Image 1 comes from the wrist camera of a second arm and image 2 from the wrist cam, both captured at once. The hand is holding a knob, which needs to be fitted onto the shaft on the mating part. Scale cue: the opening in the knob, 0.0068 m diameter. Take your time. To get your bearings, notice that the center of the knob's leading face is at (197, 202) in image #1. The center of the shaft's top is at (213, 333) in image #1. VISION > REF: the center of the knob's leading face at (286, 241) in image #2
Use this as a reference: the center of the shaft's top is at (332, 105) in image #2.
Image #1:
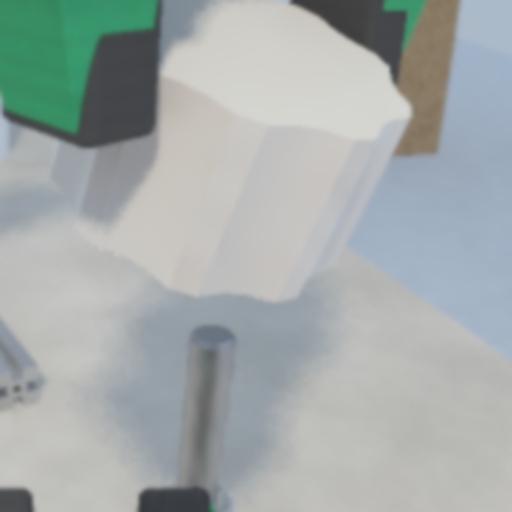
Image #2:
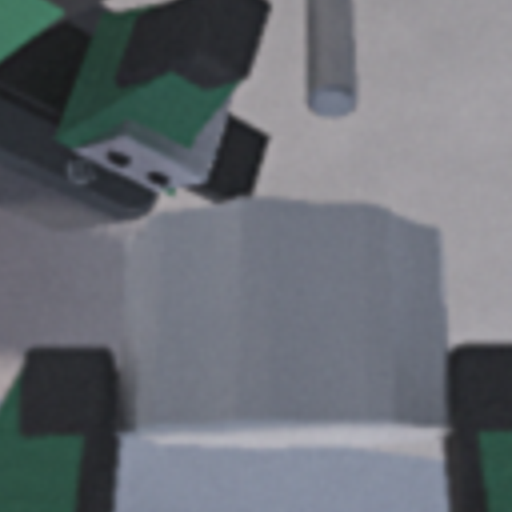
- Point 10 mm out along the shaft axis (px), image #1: (219, 266)
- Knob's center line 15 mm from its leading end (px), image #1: (237, 96)
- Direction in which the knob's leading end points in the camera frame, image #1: [-0.25, 0.68, 0.69]
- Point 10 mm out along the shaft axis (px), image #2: (335, 168)
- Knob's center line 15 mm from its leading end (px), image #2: (285, 374)
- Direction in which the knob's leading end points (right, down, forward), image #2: [0.00, -0.95, 0.30]
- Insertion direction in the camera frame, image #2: [-0.02, -0.81, 0.59]
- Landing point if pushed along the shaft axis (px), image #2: (286, 107)
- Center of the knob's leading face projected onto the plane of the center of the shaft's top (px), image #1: (185, 348)
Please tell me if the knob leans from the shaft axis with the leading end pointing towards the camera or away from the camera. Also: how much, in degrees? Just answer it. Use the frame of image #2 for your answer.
19° towards
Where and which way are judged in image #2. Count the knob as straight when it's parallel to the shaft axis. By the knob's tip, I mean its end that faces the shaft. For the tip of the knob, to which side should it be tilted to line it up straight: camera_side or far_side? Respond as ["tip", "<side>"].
["tip", "far_side"]
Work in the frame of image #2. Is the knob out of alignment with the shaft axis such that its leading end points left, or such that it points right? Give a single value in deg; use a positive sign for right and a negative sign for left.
1
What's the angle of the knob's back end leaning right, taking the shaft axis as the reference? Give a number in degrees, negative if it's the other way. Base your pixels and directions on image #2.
-1
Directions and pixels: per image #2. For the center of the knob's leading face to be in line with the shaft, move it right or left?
Right
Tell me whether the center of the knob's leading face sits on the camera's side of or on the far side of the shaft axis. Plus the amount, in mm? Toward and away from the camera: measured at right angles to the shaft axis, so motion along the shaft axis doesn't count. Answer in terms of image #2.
0.1 mm to the far side
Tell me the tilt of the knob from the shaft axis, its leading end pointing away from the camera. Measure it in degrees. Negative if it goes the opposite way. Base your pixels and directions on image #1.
13
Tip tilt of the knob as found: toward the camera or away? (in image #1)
As found, the tip is tilted 13° away from the camera.
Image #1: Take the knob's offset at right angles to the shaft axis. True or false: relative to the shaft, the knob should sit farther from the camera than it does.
True
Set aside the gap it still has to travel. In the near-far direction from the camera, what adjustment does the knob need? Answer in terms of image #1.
Move it farther from the camera.
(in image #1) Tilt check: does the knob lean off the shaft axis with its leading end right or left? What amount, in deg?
14° left
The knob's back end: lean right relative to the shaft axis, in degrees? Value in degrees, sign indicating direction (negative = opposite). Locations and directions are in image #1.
14
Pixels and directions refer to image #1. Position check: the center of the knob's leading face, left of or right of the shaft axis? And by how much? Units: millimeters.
3.5 mm left
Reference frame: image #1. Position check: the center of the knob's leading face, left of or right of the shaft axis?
Left
